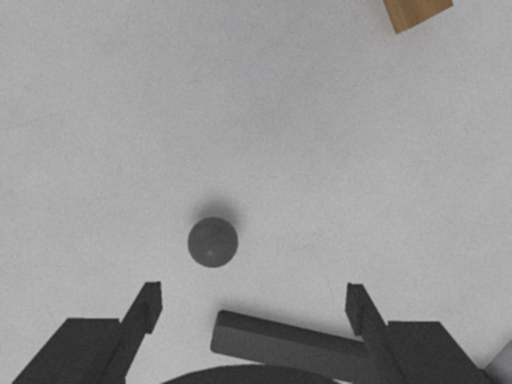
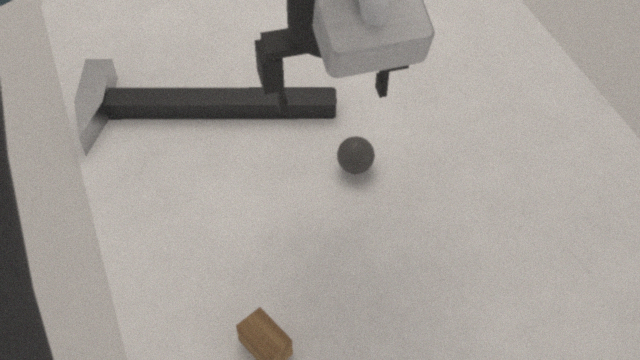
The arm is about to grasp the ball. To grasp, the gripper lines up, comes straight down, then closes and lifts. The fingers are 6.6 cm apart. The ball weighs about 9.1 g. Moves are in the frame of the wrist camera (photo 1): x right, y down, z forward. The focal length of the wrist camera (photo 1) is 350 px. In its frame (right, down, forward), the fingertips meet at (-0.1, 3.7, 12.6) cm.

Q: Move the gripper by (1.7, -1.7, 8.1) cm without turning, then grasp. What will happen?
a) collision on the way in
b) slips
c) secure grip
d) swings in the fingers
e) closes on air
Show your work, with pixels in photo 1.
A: Open fingertips: (228, 226) and (339, 227)
Their height above the table: 1.7 cm
Way in: a finger hits the ball at (218, 241).
Answer: a

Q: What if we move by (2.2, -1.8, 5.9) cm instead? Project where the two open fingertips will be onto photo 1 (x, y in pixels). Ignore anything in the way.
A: (233, 227) and (358, 228)

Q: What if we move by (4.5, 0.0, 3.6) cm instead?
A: (279, 272) and (422, 273)

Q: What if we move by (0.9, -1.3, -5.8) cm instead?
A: (125, 314) and (466, 317)

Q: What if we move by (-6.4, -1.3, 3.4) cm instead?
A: (42, 243) and (186, 244)
